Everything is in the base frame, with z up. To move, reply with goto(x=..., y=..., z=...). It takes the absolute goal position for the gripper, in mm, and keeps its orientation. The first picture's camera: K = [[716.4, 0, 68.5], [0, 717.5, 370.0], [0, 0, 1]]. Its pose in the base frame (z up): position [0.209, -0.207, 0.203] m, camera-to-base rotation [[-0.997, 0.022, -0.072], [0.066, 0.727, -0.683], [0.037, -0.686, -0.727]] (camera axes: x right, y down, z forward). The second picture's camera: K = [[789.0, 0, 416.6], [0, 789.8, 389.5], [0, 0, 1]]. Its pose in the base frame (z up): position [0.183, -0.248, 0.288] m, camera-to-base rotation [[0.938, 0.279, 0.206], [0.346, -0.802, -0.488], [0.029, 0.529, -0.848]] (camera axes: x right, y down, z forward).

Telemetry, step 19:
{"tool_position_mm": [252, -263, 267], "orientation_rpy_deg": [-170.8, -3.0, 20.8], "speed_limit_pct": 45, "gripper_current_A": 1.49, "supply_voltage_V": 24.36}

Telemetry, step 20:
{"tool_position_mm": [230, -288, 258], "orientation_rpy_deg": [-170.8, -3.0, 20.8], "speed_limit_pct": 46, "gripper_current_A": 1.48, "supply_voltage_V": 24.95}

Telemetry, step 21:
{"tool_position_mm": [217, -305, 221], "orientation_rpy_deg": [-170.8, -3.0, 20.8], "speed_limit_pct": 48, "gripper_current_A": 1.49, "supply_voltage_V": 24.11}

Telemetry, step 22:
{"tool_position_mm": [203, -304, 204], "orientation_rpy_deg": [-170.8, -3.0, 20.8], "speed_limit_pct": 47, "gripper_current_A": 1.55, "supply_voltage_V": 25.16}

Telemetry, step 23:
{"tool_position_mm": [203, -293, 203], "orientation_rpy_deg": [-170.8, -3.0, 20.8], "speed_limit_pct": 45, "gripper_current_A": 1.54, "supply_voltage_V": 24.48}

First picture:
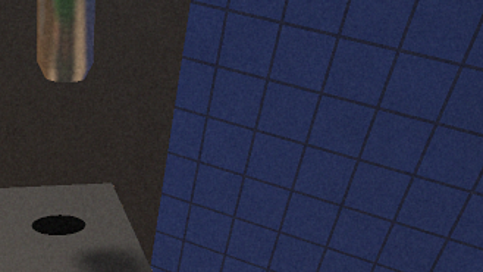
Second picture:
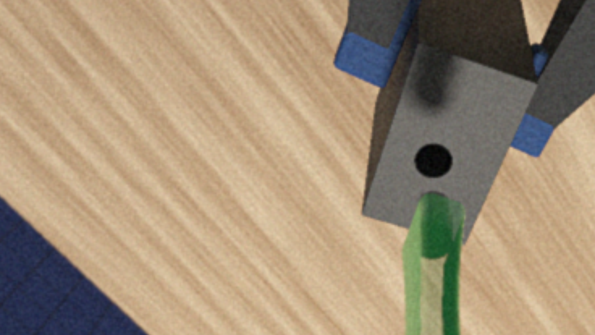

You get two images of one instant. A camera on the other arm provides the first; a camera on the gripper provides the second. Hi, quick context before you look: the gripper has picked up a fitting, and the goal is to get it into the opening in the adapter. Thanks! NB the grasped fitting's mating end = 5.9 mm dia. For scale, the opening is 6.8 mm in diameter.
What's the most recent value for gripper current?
1.54 A

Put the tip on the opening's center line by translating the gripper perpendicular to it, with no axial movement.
goto(x=204, y=-295, z=202)

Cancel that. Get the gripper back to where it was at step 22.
goto(x=203, y=-304, z=204)
